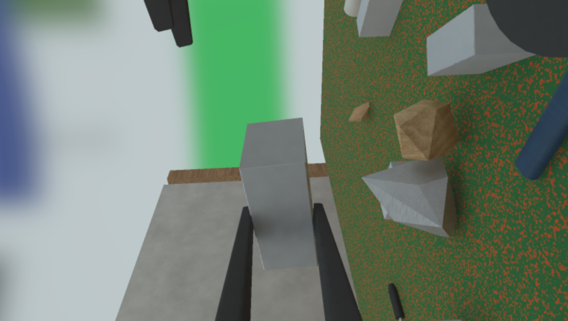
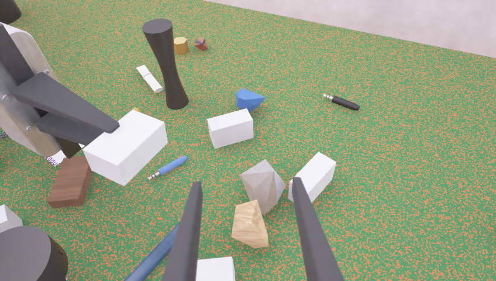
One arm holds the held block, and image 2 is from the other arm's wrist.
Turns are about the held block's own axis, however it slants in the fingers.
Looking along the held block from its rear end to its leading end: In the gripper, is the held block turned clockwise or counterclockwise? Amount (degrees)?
counterclockwise, 6°
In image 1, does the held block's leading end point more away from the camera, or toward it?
away
